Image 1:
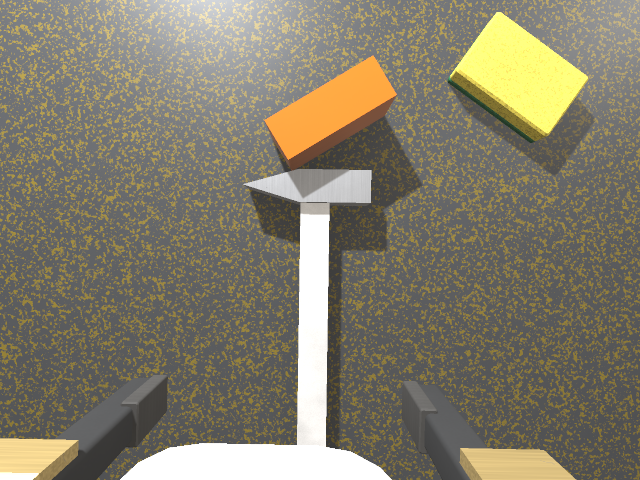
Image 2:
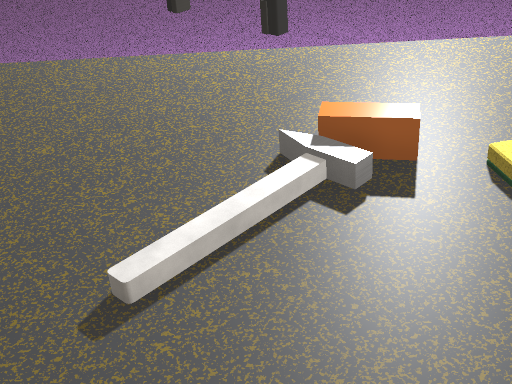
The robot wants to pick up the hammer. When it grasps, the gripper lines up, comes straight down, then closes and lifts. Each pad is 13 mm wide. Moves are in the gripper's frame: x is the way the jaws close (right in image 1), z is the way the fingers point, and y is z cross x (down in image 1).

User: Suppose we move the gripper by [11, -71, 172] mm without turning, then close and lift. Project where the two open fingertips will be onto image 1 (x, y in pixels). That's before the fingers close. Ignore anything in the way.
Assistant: [261, 233] and [368, 237]

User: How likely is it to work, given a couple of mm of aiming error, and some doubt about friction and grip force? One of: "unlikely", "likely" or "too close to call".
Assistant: likely

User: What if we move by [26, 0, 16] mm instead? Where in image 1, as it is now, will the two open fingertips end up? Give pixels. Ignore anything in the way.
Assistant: [237, 379] and [447, 384]

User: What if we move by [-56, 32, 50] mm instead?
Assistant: [103, 407] and [280, 411]

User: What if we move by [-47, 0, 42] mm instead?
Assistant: [113, 357] and [297, 361]

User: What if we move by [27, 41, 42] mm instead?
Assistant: [247, 434] and [429, 438]

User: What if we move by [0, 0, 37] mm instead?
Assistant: [197, 362] and [384, 367]

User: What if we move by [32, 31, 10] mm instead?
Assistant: [244, 451] and [461, 456]
